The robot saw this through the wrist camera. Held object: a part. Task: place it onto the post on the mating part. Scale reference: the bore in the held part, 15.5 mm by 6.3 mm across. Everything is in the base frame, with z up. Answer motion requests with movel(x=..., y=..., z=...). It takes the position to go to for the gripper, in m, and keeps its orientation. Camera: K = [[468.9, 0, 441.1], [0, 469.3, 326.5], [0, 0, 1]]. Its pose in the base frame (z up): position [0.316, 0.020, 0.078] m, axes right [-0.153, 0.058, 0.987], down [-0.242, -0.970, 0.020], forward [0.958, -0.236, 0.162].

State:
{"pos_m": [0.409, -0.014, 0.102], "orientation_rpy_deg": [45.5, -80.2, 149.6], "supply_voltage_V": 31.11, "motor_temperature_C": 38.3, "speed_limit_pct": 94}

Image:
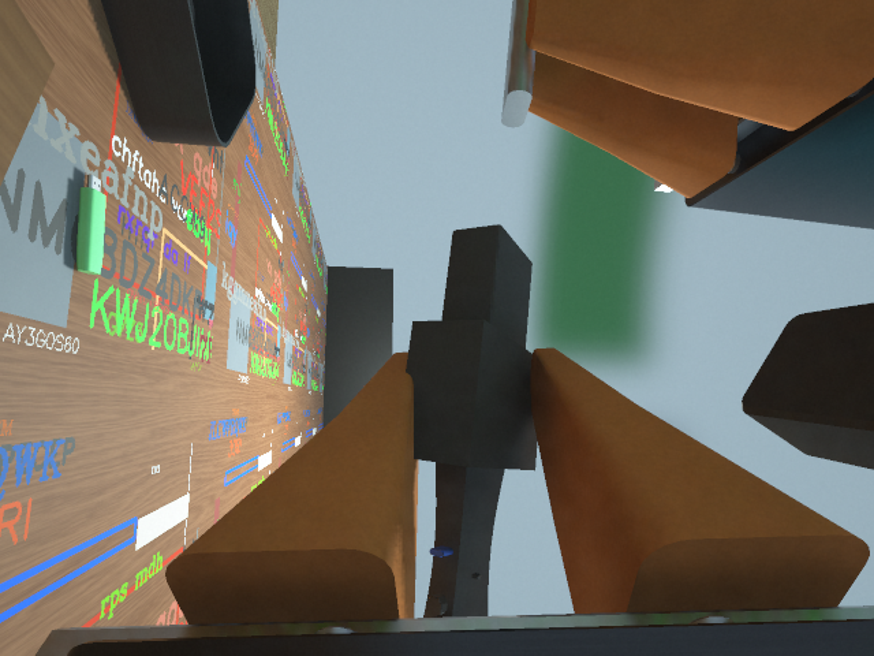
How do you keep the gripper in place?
movel(x=0.409, y=-0.014, z=0.102)
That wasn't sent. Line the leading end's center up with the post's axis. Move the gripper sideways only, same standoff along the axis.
movel(x=0.405, y=-0.013, z=0.103)
